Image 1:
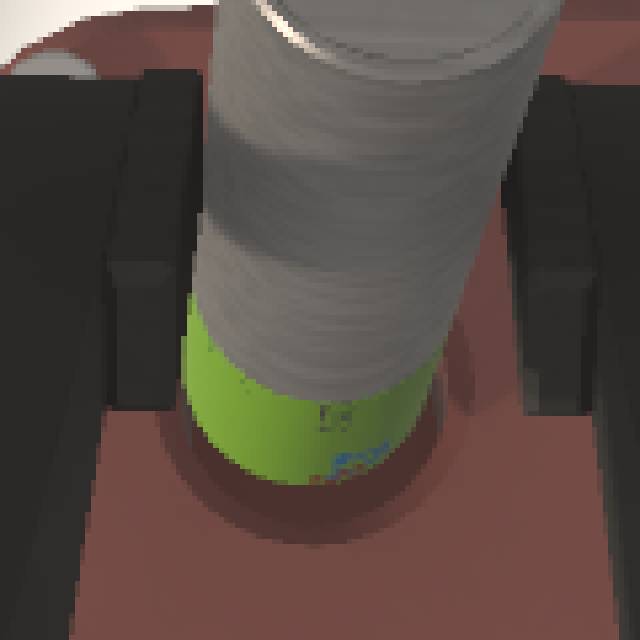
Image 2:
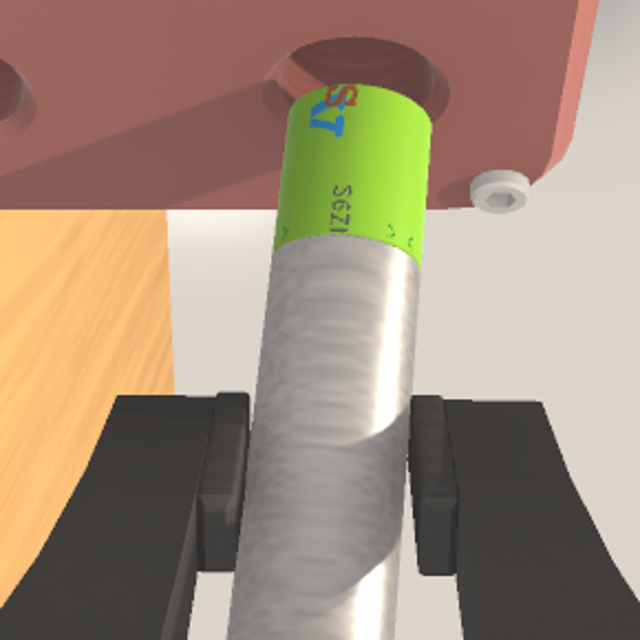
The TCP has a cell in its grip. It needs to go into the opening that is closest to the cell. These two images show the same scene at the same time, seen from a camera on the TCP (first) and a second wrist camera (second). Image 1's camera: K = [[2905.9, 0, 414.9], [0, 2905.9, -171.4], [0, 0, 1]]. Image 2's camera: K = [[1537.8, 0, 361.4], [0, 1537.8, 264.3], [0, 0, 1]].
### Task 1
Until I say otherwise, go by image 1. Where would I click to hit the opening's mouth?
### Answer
(314, 383)

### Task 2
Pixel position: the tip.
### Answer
(306, 366)

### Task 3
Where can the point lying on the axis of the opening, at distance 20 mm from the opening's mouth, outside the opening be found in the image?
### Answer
(310, 254)

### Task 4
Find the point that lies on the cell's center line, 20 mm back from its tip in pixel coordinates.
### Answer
(342, 200)

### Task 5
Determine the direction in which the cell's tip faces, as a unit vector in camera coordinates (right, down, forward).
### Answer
[-0.10, 0.47, 0.88]

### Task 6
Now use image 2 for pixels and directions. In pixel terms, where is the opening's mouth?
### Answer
(356, 94)

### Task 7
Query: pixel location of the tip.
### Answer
(360, 118)

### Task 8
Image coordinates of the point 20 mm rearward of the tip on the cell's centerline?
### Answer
(335, 372)

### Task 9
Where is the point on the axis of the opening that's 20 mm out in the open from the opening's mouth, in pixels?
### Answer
(353, 337)

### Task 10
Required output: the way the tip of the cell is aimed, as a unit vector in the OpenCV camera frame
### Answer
[0.08, -0.90, 0.43]

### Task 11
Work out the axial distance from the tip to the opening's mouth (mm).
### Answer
2

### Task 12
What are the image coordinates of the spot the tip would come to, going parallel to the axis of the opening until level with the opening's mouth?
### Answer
(360, 96)

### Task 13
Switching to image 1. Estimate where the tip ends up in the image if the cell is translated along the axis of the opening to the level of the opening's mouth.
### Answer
(306, 377)

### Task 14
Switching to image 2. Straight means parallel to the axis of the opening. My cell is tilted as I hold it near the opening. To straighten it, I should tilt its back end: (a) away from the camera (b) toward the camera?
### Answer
b

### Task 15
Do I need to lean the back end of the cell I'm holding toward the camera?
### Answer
Yes.

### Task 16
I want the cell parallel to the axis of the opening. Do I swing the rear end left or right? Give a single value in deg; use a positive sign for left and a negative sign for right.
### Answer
-4

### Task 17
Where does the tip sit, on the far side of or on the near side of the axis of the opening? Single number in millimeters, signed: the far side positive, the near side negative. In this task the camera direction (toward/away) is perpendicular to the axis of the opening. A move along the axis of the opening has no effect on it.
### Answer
0
